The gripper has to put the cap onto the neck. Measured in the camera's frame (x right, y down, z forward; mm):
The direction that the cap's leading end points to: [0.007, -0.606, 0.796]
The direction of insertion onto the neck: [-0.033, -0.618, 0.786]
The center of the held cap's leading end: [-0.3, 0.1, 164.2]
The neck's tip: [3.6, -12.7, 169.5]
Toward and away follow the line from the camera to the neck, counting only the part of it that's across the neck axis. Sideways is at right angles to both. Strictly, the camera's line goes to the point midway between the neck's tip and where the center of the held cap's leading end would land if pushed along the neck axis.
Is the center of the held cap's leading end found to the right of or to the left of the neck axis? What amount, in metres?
Left, 0.0047 m
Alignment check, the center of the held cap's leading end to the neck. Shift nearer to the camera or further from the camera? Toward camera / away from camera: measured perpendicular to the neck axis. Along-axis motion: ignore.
Nearer
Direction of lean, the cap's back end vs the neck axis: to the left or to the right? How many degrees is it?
Left, 2.3°
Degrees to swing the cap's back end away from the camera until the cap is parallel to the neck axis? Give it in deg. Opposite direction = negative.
+1.0
